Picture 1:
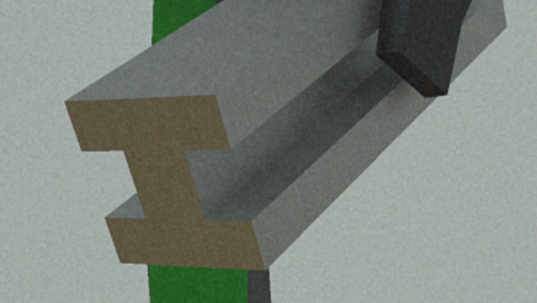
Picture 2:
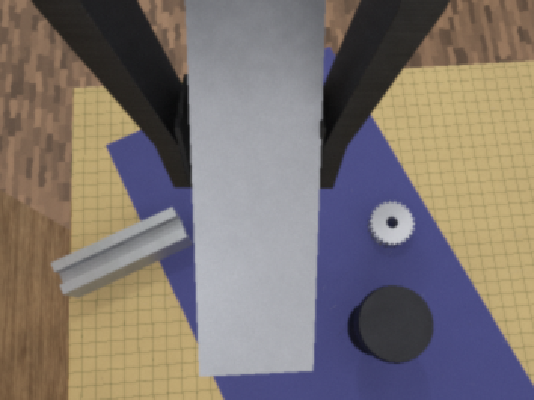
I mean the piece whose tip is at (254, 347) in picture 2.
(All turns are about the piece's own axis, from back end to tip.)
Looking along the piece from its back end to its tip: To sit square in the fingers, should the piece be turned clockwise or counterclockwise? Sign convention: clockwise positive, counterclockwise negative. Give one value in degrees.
6

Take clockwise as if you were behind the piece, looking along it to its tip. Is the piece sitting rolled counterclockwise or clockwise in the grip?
counterclockwise
